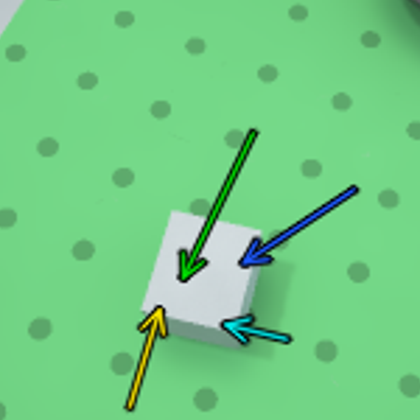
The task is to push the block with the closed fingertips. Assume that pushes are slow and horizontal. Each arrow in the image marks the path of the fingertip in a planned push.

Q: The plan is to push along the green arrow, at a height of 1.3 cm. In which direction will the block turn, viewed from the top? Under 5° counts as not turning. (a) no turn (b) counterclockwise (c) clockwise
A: b
